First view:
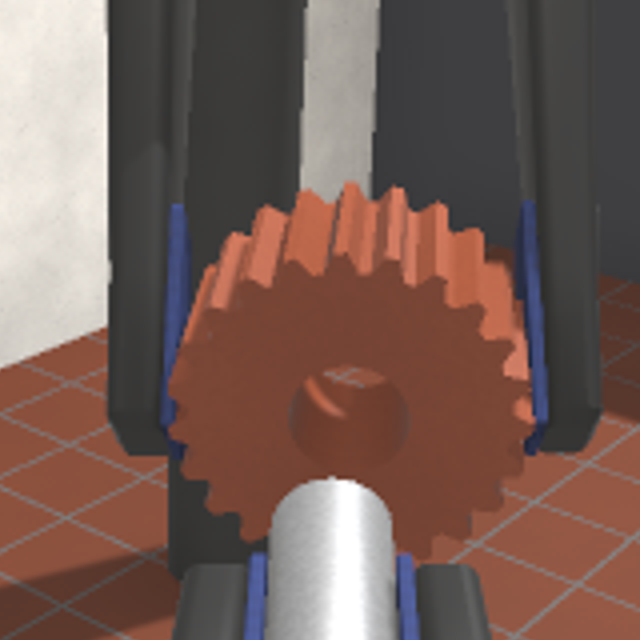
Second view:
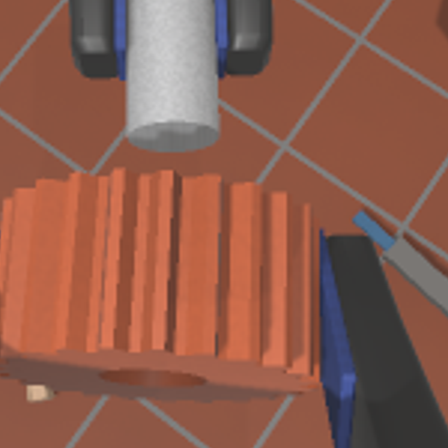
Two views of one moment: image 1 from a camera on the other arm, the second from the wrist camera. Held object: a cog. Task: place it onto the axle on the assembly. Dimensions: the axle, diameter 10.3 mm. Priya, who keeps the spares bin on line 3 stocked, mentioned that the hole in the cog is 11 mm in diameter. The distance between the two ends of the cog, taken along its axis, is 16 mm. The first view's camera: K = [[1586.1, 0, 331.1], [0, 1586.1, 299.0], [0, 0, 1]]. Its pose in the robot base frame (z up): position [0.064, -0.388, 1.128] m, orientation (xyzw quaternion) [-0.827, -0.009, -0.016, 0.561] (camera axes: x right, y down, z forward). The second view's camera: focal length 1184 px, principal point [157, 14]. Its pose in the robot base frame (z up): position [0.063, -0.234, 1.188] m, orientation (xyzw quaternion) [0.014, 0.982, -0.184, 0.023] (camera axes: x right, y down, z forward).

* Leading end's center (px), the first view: [348, 420]
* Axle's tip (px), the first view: [331, 530]
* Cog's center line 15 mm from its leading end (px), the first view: [357, 343]
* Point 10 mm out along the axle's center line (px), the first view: [331, 467]
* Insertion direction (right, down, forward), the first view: [0.00, 0.44, -0.90]
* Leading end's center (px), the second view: [160, 218]
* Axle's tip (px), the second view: [173, 137]
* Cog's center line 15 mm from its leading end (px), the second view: [153, 366]
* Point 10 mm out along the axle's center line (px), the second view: [175, 224]
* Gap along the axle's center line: 10.6 mm
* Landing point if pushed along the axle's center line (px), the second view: [159, 123]
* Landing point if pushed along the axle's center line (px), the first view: [350, 484]
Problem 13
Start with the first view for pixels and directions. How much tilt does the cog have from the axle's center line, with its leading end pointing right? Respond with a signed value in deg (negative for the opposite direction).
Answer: -4
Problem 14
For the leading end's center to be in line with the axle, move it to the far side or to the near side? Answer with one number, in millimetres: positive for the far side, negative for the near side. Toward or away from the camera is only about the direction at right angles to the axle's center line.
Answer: 4.6
